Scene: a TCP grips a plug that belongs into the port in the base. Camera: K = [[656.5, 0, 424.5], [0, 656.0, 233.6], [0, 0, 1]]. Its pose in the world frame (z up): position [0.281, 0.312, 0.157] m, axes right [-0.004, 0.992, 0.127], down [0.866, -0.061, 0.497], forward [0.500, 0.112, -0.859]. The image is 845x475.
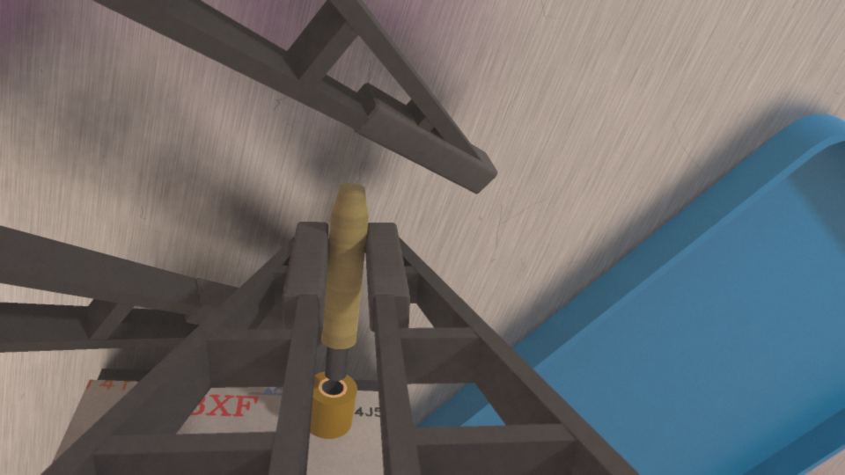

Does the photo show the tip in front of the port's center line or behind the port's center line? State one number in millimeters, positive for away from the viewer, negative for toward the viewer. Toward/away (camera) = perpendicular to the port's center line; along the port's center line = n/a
-2
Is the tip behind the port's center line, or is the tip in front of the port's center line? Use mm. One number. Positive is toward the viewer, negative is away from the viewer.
2
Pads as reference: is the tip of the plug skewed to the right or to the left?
Left
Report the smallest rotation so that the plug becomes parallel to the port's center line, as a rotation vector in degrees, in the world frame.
[1, 7, -2]
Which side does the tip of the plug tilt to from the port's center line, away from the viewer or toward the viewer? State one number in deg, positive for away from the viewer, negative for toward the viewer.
-7
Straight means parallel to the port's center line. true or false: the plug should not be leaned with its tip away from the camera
false
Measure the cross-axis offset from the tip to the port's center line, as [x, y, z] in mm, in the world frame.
[0.0, 0.0, -2.4]
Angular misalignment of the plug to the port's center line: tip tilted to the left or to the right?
Right
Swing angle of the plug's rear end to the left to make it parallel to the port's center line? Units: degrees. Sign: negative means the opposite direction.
-2
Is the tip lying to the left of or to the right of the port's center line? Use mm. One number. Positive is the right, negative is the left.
0
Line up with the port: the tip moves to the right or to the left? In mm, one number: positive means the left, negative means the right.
0
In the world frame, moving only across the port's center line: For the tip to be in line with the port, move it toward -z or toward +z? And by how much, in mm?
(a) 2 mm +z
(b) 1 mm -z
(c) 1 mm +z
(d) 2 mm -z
d
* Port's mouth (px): (332,387)
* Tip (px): (335,377)
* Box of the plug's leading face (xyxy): [327, 372, 342, 381]
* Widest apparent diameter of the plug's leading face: 15 px
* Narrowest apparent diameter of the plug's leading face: 9 px
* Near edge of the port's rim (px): (331,395)
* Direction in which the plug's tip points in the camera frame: [-0.13, 0.92, 0.37]
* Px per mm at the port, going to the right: 3.8
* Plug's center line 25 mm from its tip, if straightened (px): (346,296)
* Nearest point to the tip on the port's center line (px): (335,370)
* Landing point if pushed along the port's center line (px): (332,394)
